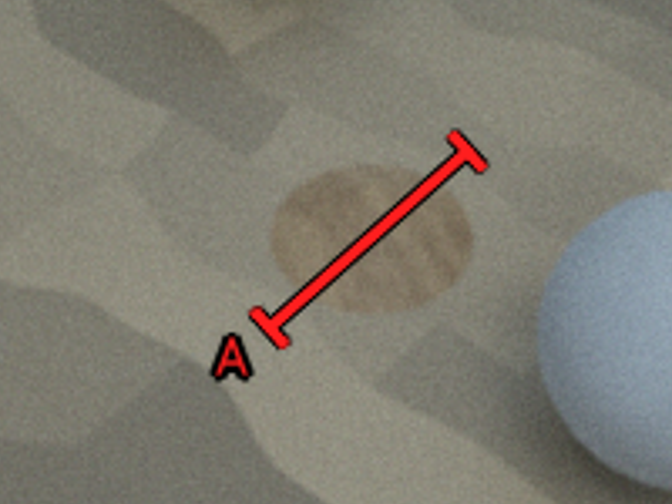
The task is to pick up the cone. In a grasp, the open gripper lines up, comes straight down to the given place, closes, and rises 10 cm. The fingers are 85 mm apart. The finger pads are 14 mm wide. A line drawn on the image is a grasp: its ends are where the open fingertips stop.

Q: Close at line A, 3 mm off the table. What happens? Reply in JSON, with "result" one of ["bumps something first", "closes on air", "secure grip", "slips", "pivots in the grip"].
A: {"result": "slips"}
